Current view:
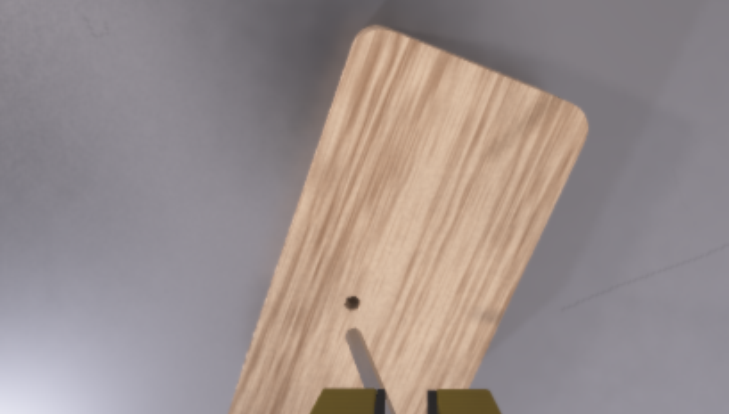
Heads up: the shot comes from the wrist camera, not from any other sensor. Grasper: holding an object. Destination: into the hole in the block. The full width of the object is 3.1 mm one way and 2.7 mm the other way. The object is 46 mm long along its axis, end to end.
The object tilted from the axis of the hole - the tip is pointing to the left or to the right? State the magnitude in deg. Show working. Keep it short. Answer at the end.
Tip at (352, 334)
10 mm back along its center line: (364, 362)
If it were straight, that would be at (352, 361)
The difference has a component of 11.7 px to the right
At about 5.74 px/mm, that's 11.7 / 5.74 = 2.0 mm
Its rear end leans asin(2.0 / 10) = 12° that way, so its tip points to the left
So: left, 12°
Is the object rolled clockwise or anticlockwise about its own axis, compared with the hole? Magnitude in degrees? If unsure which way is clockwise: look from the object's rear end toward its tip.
Hard to tell from this view: somewhere between 18° clockwise and 15° anticlockwise. A closer look or another angle would help.
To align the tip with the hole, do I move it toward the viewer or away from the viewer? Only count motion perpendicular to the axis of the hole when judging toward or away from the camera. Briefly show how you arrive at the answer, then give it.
Tip at (352, 334), hole at (352, 303)
Gap along the axis ≈ 18.5 mm
Pushed straight in, it lands at (353, 292)
Its miss has a component of 10.4 px toward the viewer
Scale that way ≈ 4.21 px/mm
Offset = 10.4 / 4.21 = 2.5 mm
So: away
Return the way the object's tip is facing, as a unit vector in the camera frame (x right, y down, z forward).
[-0.28, -0.37, 0.89]
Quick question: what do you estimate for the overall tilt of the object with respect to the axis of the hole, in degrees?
12°
